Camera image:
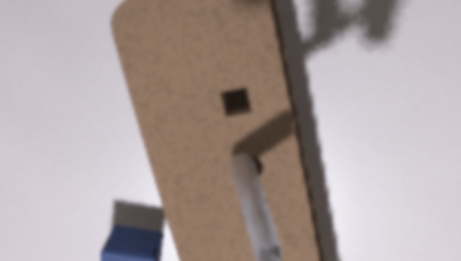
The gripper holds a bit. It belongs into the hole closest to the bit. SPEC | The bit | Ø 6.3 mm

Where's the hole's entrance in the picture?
[250, 167]
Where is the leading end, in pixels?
[241, 162]
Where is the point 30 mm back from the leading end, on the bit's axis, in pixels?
[265, 243]
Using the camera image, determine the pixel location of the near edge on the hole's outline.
[253, 156]
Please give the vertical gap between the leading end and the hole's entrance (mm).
2.4 mm
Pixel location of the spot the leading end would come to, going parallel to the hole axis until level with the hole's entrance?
[241, 158]
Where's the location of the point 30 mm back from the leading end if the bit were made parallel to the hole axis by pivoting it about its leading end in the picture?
[229, 215]
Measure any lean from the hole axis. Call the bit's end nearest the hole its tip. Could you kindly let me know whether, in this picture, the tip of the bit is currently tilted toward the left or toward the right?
The tip is tilted toward the left.
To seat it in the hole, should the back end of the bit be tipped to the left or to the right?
left
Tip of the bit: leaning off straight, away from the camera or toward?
Toward
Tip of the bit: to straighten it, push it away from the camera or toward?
Away
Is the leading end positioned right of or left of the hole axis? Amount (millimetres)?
Left, 2.8 mm
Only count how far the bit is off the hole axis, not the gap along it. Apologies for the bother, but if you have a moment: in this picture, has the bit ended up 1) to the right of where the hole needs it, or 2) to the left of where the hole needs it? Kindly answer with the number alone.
2
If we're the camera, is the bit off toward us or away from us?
toward us
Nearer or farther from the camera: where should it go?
farther
